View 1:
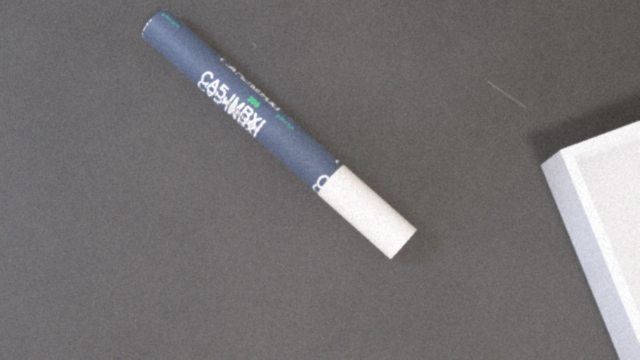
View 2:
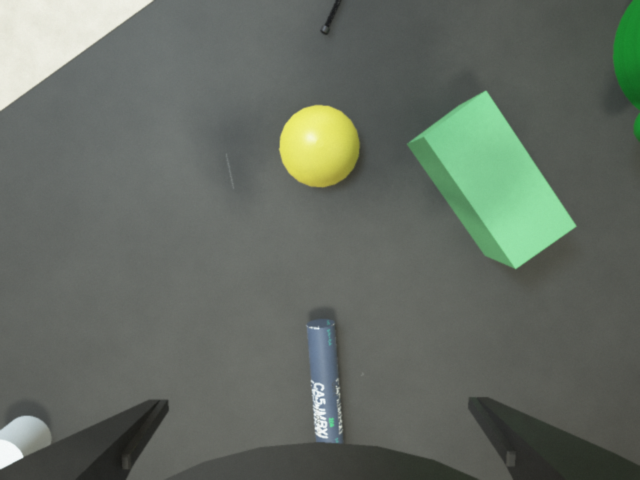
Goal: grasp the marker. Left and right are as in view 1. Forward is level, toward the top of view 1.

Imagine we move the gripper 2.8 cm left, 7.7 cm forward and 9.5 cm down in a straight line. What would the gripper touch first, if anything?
The block
